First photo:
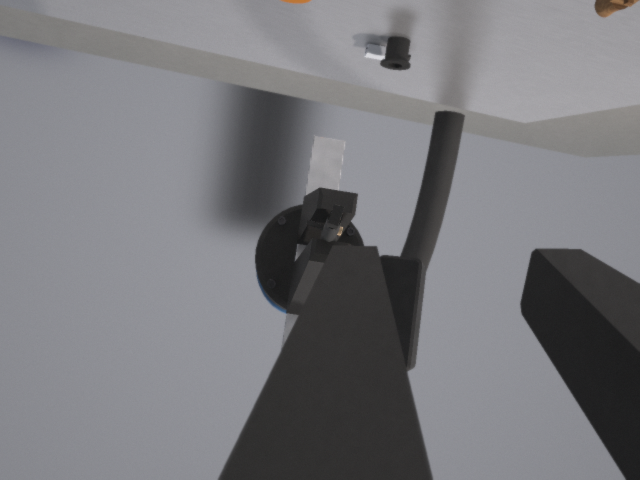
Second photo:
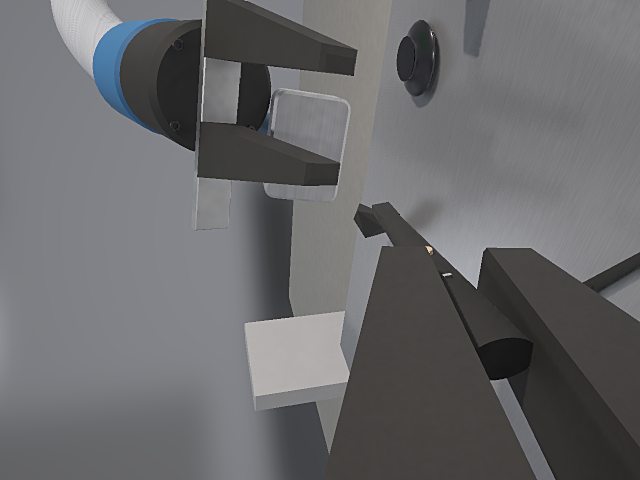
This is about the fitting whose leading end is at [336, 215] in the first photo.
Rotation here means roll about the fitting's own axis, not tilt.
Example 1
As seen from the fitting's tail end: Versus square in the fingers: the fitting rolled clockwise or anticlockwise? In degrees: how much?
anticlockwise, 10°

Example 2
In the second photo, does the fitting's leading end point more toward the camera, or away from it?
away

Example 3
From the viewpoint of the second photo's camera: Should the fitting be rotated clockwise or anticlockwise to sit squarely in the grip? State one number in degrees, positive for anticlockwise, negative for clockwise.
-10
